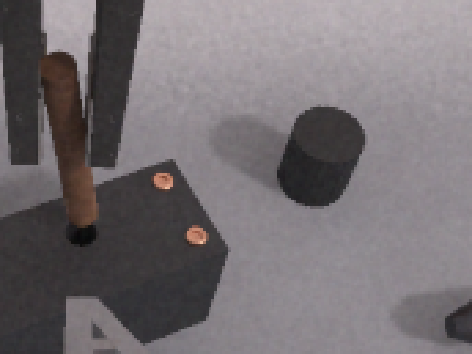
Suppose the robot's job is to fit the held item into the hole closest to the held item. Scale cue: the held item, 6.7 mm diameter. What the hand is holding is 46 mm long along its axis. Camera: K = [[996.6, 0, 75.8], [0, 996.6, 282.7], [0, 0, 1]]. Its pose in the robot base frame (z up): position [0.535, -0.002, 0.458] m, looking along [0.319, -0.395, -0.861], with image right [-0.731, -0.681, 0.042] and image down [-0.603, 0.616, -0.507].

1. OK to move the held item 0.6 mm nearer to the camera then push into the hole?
Not yet. Swing the held item's top 8° to the right, pivoting on its tip. Then make that move, and guide it straight in.
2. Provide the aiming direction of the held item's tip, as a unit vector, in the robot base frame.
[-0.10, -0.10, -0.99]
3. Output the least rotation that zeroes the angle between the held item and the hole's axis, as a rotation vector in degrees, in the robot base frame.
[6, -6, 0]
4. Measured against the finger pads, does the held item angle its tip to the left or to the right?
right
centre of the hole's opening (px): [81, 232]
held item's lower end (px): [82, 213]
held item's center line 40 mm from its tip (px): [61, 88]
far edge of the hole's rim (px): [82, 219]
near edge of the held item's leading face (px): [81, 226]
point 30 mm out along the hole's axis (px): [88, 147]
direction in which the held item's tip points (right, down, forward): [0.10, 0.50, 0.86]
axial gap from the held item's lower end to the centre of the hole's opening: 6.6 mm
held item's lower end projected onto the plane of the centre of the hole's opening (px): [81, 230]
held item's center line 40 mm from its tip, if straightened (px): [93, 86]
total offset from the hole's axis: 0.6 mm
